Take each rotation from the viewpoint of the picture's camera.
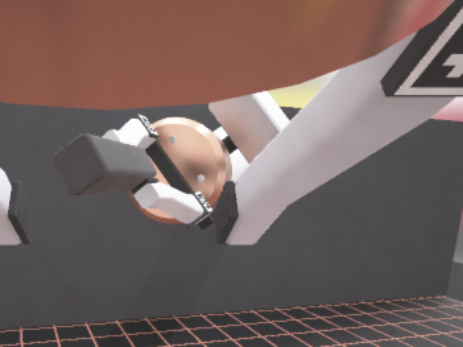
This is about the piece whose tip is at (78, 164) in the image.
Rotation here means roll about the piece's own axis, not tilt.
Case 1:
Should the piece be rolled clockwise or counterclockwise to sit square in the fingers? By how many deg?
6.2 degrees counterclockwise
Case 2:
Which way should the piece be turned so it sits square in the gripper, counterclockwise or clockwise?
Counterclockwise
